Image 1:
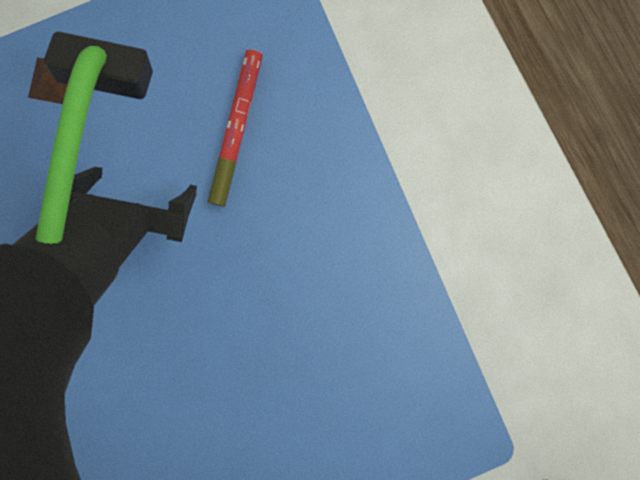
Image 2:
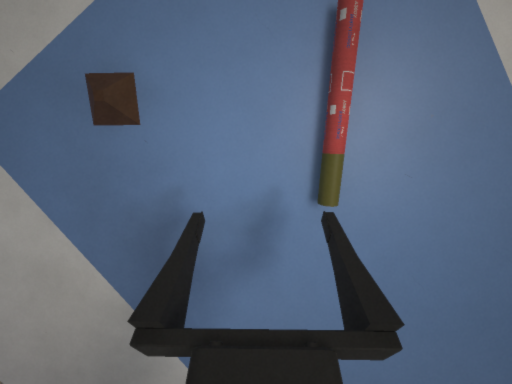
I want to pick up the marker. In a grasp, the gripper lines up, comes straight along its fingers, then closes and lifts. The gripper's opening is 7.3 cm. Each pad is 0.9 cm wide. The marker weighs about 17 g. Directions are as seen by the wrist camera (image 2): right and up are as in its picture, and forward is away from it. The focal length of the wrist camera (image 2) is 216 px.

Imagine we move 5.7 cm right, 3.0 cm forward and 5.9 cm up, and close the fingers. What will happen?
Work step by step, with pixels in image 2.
Open fingertips: (288, 134) and (385, 132)
Their height above the table: 0.6 cm
Way in: clear.
The fingers overlap it by 1.4 cm from their tips.
Width at the pads: 1.5 cm
Once gripped, the pads press on it head-on.
Weight: about 17 g
Center of mass: (337, 112)
The pads can hold that.
Answer: It's held firmly, and lifts cleanly.

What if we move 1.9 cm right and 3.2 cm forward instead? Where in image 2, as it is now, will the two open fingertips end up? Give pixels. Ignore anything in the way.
(239, 211) and (334, 211)

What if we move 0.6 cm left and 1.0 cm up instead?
(194, 199) and (311, 199)

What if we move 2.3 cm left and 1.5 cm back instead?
(155, 219) and (287, 218)

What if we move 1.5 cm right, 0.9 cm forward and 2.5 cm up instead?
(229, 177) and (340, 176)

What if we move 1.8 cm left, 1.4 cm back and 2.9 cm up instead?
(166, 166) and (297, 165)

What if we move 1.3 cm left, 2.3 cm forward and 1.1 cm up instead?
(193, 197) and (293, 196)
